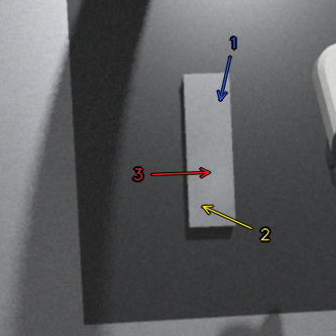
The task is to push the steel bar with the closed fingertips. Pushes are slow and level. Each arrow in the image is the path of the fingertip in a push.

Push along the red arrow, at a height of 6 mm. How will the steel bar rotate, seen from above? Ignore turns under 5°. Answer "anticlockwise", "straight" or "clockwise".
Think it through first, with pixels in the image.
The push goes from (151, 174) to (209, 172).
In the image, it goes mostly right.
The center of mass is at (208, 150).
The push's line passes below the center of mass.
Pushing right, below the center of mass, turns it counterclockwise.
Answer: anticlockwise
